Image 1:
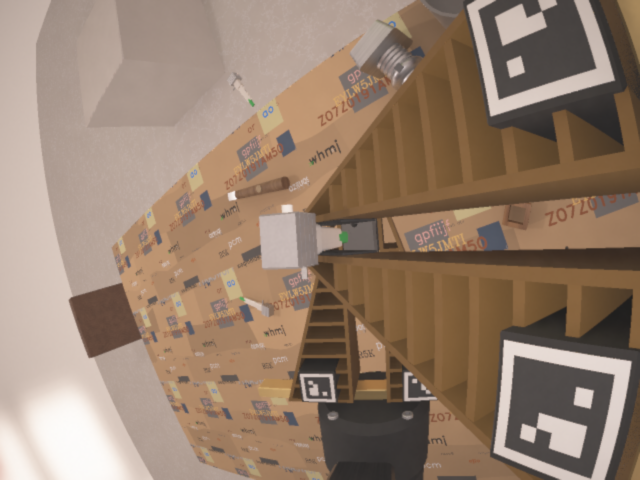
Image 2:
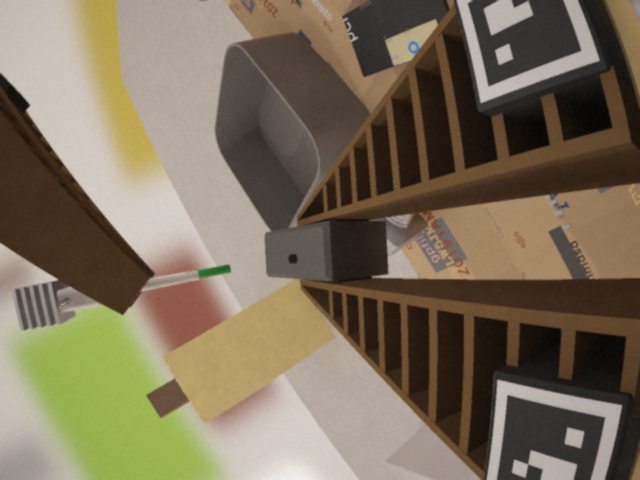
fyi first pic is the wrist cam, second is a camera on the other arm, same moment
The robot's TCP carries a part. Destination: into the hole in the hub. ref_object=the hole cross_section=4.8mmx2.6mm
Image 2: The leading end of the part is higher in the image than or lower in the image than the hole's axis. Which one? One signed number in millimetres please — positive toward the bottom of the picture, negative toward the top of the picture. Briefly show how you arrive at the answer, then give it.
Tip at (229, 268), hole at (292, 258)
Gap along the axis ≈ 18.4 mm
Pushed straight in, it lands at (296, 263)
Its miss has a component of 5.3 px toward the bottom of the picture
Scale that way ≈ 3.8 px/mm
Offset = 5.3 / 3.8 = 1.4 mm
Final answer: 1.4

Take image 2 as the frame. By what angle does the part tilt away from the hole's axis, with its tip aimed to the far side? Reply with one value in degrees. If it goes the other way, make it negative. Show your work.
If it were straight, the part would be seen about 70° from end-on
It's seen about 84° from end-on
Its back end leans 84 - 70 = 14° to the far side, so its tip points to the near side
Final answer: -14

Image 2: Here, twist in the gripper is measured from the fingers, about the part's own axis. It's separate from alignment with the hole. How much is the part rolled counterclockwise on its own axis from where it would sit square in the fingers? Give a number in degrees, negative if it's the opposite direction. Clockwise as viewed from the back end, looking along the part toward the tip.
0

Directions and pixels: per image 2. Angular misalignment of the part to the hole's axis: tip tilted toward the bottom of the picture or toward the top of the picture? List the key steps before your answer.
Tip at (229, 268)
50 mm back along its center line: (35, 305)
If it were straight, that would be at (15, 279)
The difference has a component of 28.8 px toward the bottom of the picture
At about 4.51 px/mm, that's 28.8 / 4.51 = 6.4 mm
Its back end leans asin(6.4 / 50) = 7° that way, so its tip points toward the top of the picture
Final answer: up

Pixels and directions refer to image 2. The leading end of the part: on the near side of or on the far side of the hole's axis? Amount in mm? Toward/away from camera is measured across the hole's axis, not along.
near side, 1.9 mm

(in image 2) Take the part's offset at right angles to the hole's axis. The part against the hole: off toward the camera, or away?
toward the camera
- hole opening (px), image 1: (353, 221)
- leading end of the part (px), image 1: (345, 237)
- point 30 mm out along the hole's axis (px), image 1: (344, 239)
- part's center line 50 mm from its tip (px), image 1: (284, 240)
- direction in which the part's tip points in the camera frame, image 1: [0.34, -0.02, 0.94]
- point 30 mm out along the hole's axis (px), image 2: (180, 265)
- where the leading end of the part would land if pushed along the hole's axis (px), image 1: (351, 226)

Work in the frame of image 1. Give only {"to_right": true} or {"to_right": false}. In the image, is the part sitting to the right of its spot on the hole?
{"to_right": false}

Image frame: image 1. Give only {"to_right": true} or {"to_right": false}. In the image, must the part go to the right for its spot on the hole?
{"to_right": true}
